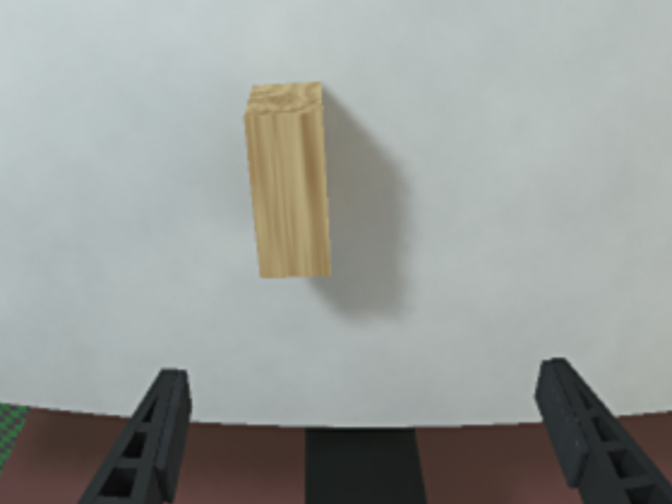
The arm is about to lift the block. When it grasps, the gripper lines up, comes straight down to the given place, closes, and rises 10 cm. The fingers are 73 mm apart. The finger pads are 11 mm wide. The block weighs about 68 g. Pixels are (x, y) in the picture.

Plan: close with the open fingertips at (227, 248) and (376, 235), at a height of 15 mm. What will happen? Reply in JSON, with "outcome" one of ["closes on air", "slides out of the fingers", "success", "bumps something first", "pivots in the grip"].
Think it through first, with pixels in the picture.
Way in: clear.
The fingers overlap it by 32 mm from their tips.
Width at the pads: 31 mm
Once gripped, the pads press on it head-on.
Weight: about 68 g
Center of mass: (290, 178), 37 mm horizontally from the middle of where it's gripped
The pads can hold that.
Answer: {"outcome": "success"}
